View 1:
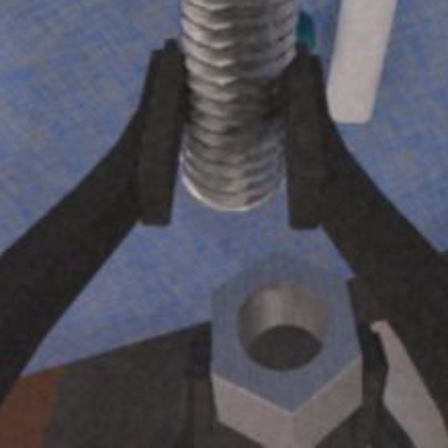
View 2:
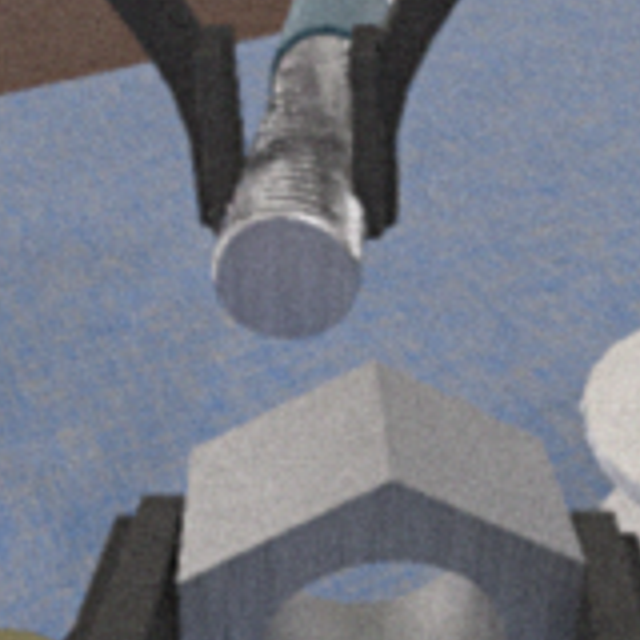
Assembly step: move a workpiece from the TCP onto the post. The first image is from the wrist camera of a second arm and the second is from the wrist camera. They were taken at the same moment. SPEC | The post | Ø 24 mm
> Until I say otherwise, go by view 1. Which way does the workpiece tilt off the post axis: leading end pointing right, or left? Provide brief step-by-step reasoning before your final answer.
Leading end at (282, 321)
20 mm back along its center line: (286, 367)
If it were straight, that would be at (278, 367)
The difference has a component of 8.1 px right
At about 3.53 px/mm, that's 8.1 / 3.53 = 2.3 mm
Its tail end leans asin(2.3 / 20) = 7° that way, so its leading end points left
Answer: left
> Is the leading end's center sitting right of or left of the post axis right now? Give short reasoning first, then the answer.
Leading end at (282, 321), post at (232, 171)
Gap along the axis ≈ 55.3 mm
Pushed straight on, it lands at (297, 166)
Its miss has a component of 64.7 px right
Scale that way ≈ 4.39 px/mm
Offset = 64.7 / 4.39 = 14.7 mm
Answer: right
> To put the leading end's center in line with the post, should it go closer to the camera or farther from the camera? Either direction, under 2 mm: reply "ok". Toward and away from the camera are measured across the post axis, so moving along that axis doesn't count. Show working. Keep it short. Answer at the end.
View 1: leading end at (282, 321), post at (232, 171)
View 2: leading end at (367, 522), post at (285, 279)
Let g be the gap along the axis, d the offset away from view 1's camera, and s the offset to the right in view 1
s ≈ 14.7 mm
In view 1 it looks 37.8 mm out along the axis: 0.71 g - 0.71 d + 0.05 s = 37.8
In view 2 it looks 25.1 mm out along the axis: 0.49 g + 0.83 d - 0.28 s = 25.1
Solving: g = 55.0 mm, d = 2.8 mm
Answer: closer
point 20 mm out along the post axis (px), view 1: (230, 233)
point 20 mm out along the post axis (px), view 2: (271, 347)
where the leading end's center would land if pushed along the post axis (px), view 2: (381, 289)
